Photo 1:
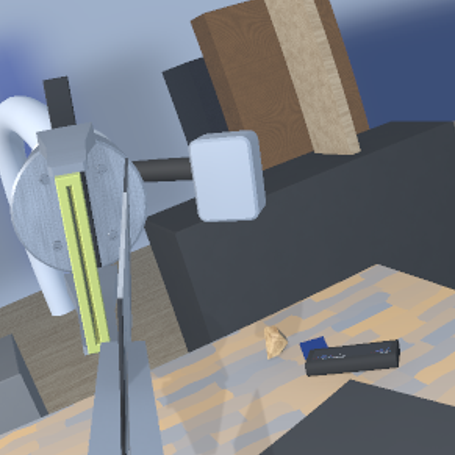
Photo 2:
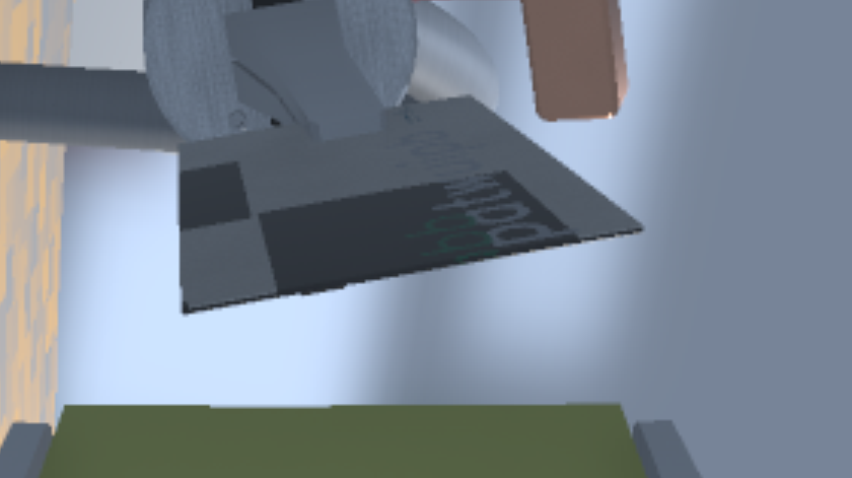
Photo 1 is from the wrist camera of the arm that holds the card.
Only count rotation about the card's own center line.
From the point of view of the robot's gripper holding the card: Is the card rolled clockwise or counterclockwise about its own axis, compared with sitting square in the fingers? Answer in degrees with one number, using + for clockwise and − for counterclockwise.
0
